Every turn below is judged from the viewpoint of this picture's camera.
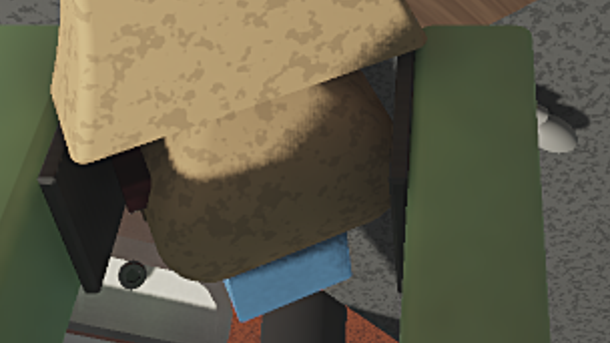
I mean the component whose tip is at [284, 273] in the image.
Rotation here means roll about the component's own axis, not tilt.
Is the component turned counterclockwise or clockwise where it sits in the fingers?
counterclockwise
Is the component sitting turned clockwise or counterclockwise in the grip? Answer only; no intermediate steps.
counterclockwise
